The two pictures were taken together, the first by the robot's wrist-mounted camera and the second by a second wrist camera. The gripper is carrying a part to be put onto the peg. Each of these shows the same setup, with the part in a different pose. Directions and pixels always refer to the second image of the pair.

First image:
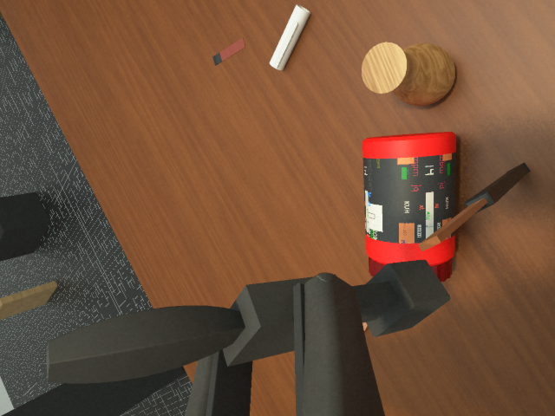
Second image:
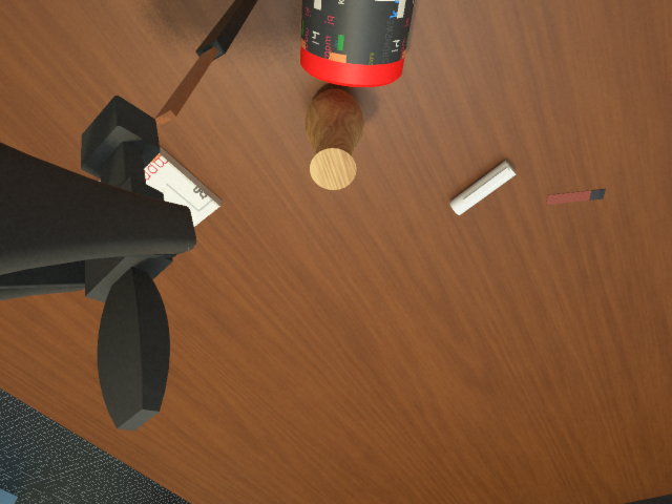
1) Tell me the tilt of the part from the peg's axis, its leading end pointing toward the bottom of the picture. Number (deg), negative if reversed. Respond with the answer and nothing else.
-11
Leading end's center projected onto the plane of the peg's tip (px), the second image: [146, 95]

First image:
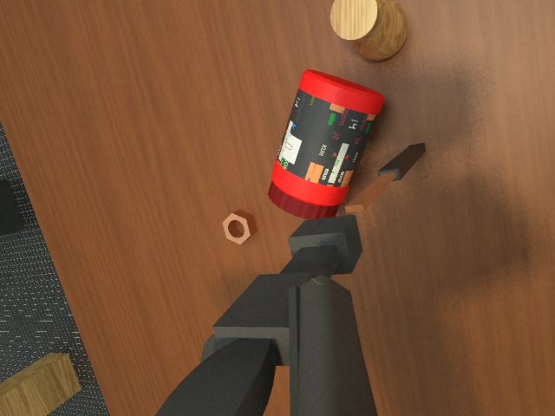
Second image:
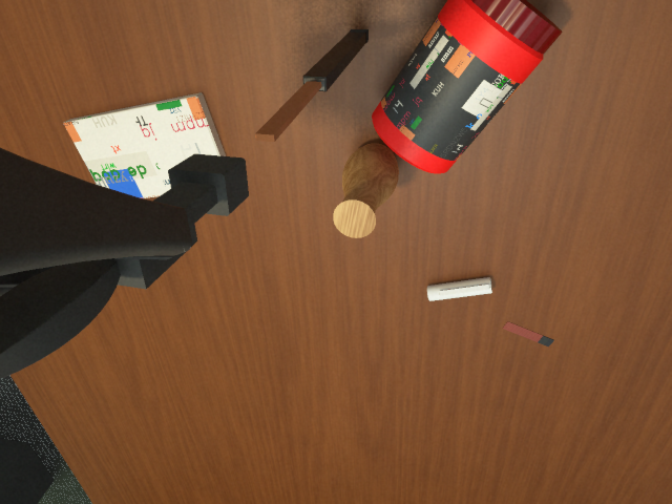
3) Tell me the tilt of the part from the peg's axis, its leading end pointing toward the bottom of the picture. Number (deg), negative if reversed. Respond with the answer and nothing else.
5
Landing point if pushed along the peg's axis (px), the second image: [259, 136]
